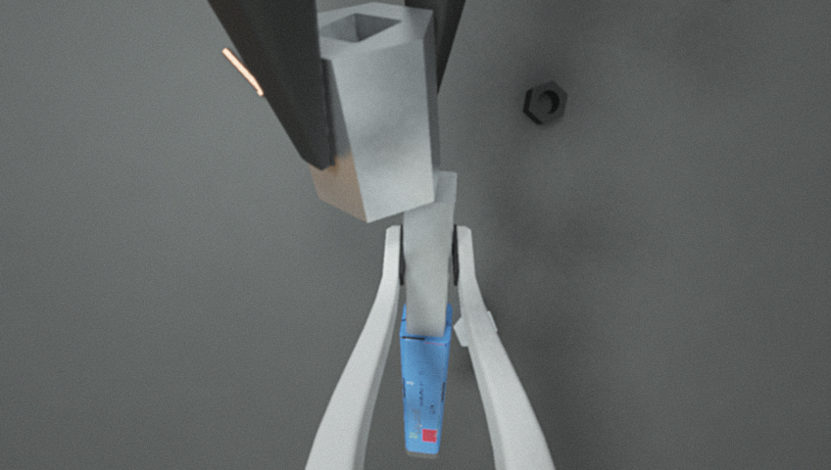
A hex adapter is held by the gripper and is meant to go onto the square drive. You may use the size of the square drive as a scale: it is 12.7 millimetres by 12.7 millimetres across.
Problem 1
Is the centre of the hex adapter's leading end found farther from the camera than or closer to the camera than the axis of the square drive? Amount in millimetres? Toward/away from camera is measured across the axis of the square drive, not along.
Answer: 0.8 mm farther

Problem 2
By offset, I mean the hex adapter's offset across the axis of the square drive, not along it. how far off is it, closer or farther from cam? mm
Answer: farther, 0.8 mm

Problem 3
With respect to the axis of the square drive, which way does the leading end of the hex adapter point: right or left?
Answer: Right

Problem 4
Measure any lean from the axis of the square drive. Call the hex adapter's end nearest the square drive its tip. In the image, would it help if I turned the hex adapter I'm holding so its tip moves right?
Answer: No

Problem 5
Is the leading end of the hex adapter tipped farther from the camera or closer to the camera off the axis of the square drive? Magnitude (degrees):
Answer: 0°

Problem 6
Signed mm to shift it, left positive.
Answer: -11.8 mm

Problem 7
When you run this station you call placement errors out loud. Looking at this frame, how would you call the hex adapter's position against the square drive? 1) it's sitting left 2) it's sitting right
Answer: 1

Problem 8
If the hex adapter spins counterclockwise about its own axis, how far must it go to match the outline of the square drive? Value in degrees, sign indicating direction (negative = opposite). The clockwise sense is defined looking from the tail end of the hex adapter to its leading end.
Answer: 32
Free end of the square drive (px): x=430, y=185
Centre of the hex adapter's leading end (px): x=382, y=180
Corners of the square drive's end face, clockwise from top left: x=407, y=169, x=457, y=172, x=455, y=203, x=401, y=200
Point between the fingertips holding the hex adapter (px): x=374, y=132
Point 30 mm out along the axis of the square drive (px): x=433, y=63
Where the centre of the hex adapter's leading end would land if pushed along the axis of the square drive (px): x=382, y=184
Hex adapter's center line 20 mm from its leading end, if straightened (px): x=376, y=104
